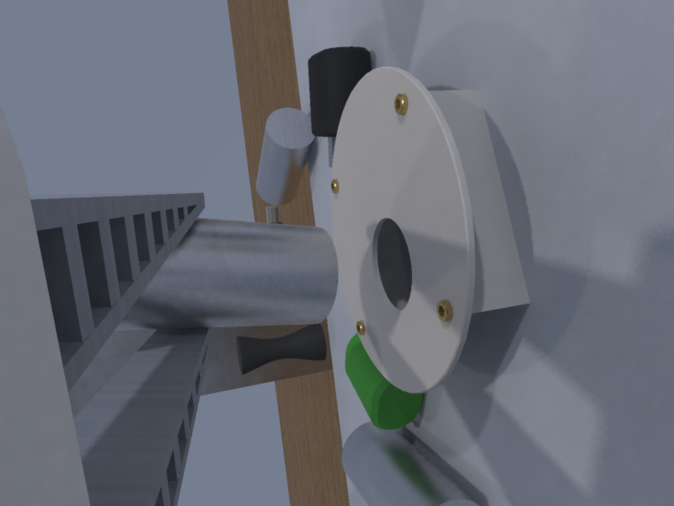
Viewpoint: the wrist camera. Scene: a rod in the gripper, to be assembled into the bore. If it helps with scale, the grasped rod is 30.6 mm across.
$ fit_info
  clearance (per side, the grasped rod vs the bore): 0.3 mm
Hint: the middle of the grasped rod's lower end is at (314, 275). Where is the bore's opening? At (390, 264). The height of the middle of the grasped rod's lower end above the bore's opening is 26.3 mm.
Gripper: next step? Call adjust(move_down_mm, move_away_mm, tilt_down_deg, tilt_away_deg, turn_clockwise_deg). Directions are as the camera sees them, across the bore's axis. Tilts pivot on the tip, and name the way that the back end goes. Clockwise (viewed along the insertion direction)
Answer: adjust(0.0, 0.0, 8, 13, 0)
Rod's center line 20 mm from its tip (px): (254, 273)
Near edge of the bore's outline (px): (410, 261)
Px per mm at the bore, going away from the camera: 1.2
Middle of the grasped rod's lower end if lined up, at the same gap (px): (314, 275)
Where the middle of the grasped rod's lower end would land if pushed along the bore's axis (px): (390, 264)
